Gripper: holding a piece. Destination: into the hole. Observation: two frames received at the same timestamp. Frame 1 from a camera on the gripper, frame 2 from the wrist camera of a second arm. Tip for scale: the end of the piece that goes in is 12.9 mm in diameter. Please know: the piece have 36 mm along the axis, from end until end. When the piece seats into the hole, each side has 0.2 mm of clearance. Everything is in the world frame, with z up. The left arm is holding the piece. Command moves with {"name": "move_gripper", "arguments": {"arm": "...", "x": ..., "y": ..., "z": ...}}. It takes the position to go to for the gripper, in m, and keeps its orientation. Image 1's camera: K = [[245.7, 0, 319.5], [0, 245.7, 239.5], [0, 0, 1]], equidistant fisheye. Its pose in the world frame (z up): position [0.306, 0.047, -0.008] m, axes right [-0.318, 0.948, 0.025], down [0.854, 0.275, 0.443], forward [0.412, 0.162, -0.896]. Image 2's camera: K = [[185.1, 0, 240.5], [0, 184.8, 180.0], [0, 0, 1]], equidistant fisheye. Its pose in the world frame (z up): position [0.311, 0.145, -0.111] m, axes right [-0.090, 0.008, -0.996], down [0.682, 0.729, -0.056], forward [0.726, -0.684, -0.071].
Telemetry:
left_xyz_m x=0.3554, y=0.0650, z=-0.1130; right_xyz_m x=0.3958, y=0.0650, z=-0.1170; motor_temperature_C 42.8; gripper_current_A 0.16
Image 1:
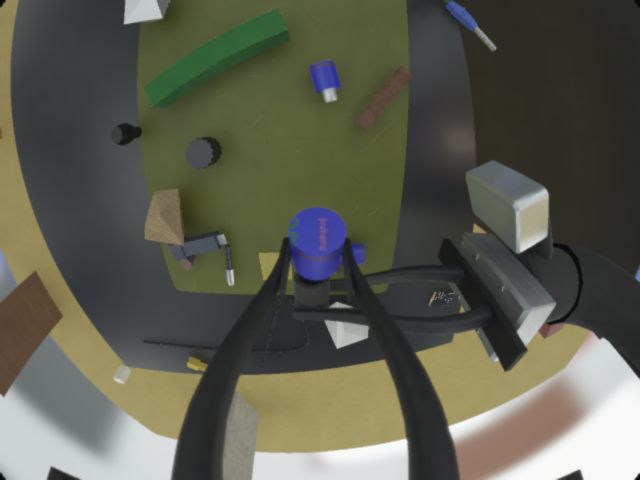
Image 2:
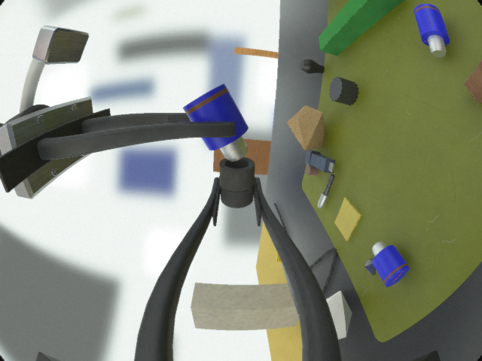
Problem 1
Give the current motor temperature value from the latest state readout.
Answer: 42.8 C
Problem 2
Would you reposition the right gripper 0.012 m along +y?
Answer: {"name": "move_gripper", "arguments": {"arm": "right", "x": 0.3958, "y": 0.0770, "z": -0.1170}}
